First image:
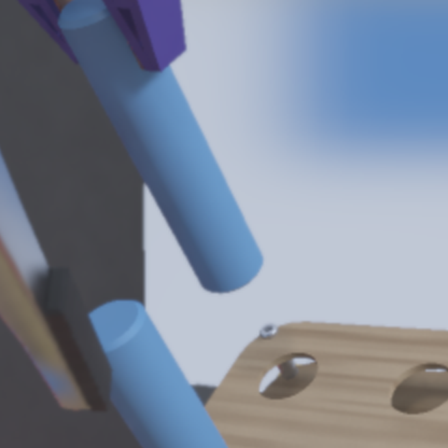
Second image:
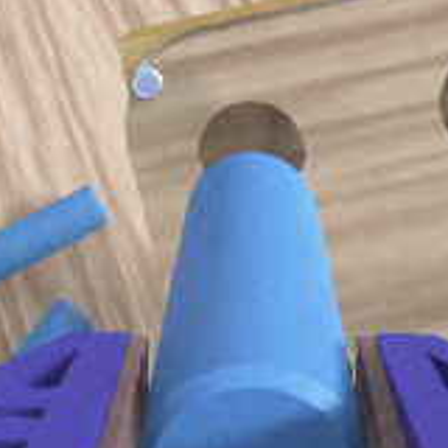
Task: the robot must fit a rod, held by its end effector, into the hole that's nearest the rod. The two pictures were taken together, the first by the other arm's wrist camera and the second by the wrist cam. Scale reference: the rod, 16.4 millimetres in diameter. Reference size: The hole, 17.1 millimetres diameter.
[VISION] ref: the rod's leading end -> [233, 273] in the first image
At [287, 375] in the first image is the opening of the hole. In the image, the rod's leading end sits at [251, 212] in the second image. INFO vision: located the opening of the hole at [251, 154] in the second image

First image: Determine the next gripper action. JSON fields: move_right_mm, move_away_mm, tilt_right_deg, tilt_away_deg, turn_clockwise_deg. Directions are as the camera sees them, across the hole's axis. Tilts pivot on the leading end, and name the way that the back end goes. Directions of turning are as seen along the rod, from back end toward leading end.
{"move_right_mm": 0.3, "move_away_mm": 0.2, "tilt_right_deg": 0, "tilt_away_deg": 0, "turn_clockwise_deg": 0}
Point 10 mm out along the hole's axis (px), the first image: [272, 348]
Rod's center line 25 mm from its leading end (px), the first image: [190, 189]
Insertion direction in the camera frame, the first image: [0.33, 0.69, 0.65]
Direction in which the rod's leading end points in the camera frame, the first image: [0.33, 0.69, 0.65]
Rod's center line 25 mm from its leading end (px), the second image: [251, 272]
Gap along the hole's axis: 35.2 mm
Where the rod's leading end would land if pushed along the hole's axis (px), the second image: [251, 156]
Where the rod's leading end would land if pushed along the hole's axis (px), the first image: [286, 376]
